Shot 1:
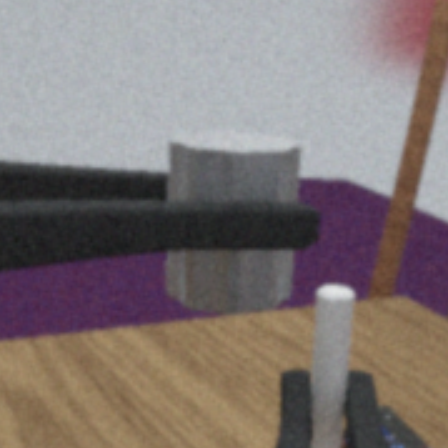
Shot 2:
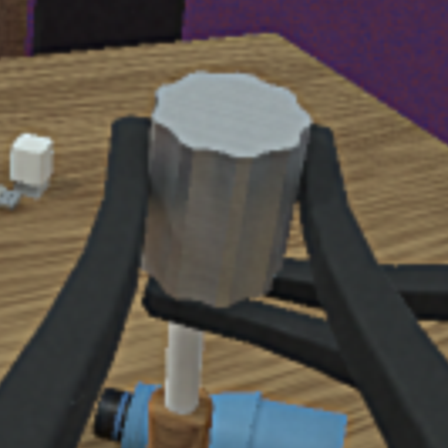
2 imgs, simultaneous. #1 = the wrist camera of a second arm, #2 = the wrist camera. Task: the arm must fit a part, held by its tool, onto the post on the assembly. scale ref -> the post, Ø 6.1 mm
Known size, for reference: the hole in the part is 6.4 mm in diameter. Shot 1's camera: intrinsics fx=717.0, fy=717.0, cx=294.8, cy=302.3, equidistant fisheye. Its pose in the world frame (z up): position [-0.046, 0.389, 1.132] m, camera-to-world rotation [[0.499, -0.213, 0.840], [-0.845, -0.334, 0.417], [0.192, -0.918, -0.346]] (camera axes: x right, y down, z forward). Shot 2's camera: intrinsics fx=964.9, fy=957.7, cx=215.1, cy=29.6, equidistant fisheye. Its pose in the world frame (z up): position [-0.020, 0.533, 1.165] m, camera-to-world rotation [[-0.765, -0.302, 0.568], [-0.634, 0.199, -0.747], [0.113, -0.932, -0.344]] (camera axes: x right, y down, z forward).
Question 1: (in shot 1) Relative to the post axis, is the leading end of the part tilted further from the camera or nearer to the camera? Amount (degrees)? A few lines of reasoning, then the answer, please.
If it were straight, the part would be seen about 71° from end-on
It's seen about 69° from end-on
Its tail end leans 71 - 69 = 2° nearer to the camera, so its leading end points further from the camera
Answer: 2 deg further
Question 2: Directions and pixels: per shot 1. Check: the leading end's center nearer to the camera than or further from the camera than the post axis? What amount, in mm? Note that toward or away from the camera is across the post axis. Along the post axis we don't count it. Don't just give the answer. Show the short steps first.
Shot 1: leading end at [228, 292], post at [335, 290]
Shot 2: leading end at [210, 258], post at [197, 182]
Let g be the gap along the axis, d the offset away from shot 1's camera, and s the offset to the right in shot 1
s ≈ -17.0 mm
In shot 1 it looks -1.4 mm out along the axis: 0.95 g + 0.31 d + 0.02 s = -1.4
In shot 2 it looks 2.5 mm across the axis (right is positive): -0.99 d + 0.15 s = 2.5
Solving: g = 0.5 mm, d = -5.1 mm
Answer: 5.1 mm nearer
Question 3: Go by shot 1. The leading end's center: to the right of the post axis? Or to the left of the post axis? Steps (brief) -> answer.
Leading end at [228, 292], post at [335, 290]
Gap along the axis ≈ 0.5 mm
Pushed straight on, it lands at [228, 295]
Its miss has a component of 106.8 px to the left
Scale that way ≈ 6.28 px/mm
Offset = 106.8 / 6.28 = 17.0 mm
Answer: left
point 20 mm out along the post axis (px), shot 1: [344, 168]
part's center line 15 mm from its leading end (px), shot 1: [232, 198]
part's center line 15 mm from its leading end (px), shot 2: [223, 169]
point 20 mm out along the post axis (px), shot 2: [205, 67]
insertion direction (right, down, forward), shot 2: [-0.07, 0.88, 0.47]
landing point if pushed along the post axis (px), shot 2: [210, 261]
